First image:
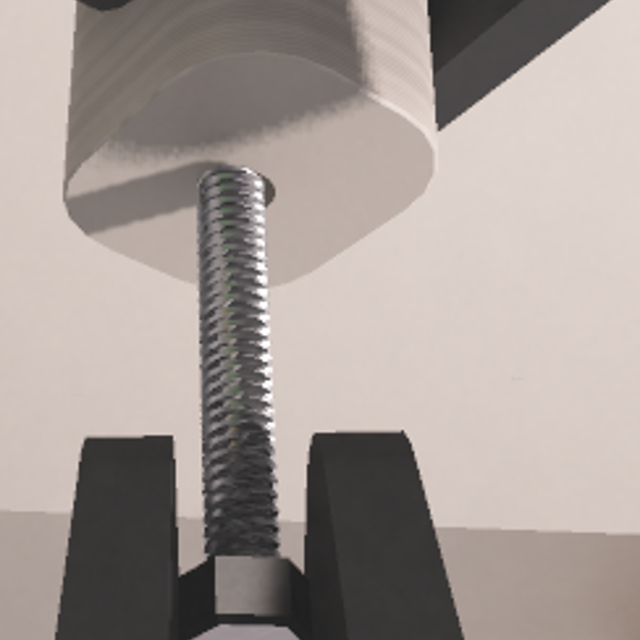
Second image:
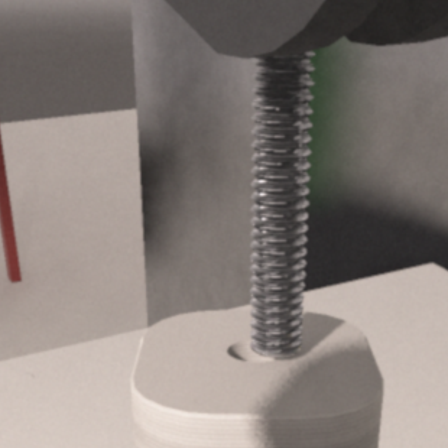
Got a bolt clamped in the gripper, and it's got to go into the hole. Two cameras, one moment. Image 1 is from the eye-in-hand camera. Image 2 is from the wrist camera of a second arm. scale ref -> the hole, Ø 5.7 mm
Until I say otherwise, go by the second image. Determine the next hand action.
Swing the bolt's back end 3° away from the camera, pivoting on its tip. Move the bolt 1.8 mm left and 1.3 mm away from the camera. Then push it straight in.
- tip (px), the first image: (229, 184)
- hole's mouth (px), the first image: (237, 193)
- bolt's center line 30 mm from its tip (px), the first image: (242, 558)
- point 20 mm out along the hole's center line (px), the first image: (236, 430)
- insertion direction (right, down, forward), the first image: [0.02, -0.89, 0.46]
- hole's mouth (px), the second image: (256, 350)
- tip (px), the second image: (275, 347)
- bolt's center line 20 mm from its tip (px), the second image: (281, 122)
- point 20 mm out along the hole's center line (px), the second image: (259, 129)
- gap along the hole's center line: 0.8 mm
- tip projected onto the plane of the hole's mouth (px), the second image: (275, 356)
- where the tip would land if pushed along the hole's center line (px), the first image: (229, 175)
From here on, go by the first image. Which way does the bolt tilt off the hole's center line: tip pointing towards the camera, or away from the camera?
away
